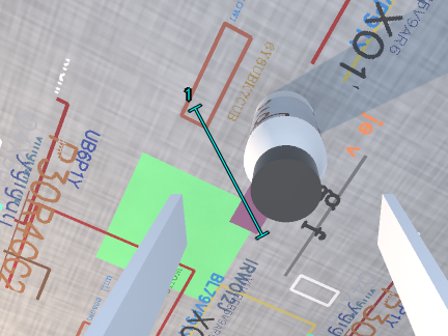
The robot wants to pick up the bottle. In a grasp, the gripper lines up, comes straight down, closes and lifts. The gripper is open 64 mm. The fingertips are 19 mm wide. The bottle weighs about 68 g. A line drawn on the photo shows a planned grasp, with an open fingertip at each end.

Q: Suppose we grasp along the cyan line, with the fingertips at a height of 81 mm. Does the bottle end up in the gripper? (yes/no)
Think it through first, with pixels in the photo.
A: Open fingertips: (195, 108) and (262, 235)
Way in: clear.
The fingers overlap it by 10 mm from their tips.
They only catch its edge, so the first finger pushes it aside.
Answer: no
